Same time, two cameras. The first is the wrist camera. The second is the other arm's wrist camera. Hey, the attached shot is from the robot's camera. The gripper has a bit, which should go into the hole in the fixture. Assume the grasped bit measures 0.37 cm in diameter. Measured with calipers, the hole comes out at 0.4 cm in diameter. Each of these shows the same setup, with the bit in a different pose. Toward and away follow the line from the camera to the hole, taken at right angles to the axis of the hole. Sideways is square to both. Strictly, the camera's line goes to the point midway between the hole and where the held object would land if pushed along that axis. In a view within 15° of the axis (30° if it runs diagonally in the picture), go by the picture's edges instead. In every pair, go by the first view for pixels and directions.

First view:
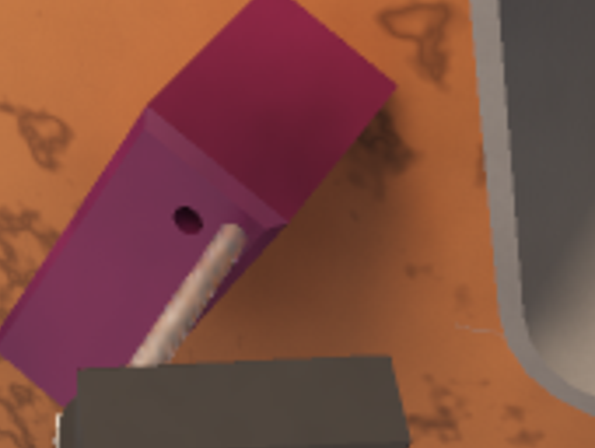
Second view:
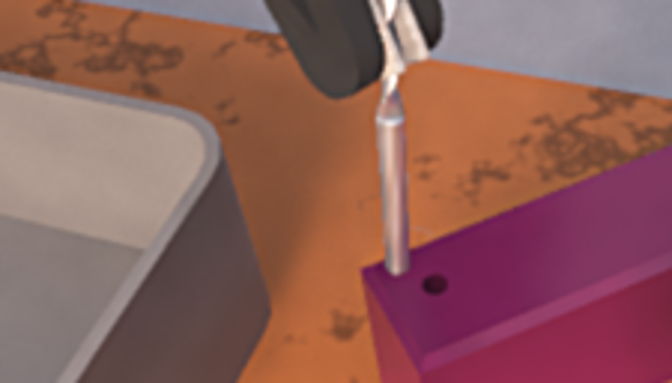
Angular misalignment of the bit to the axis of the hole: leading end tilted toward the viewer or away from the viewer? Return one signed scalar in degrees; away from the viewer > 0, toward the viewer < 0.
-5.5
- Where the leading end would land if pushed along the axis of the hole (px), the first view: (235, 232)

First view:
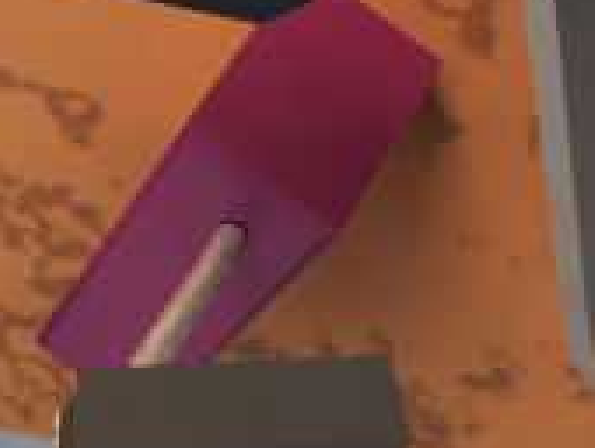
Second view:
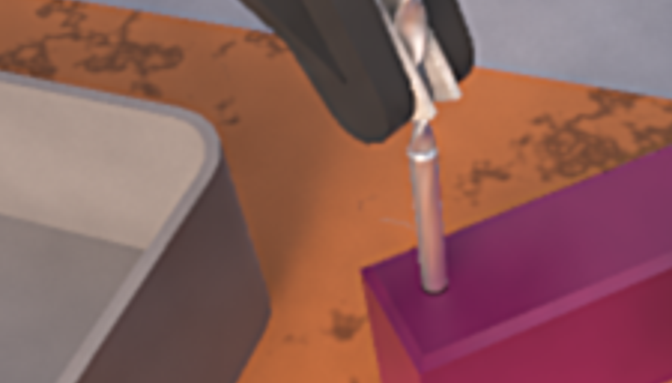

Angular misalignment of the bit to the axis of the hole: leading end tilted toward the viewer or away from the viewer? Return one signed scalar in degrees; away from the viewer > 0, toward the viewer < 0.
0.0
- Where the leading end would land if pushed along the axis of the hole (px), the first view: (235, 232)
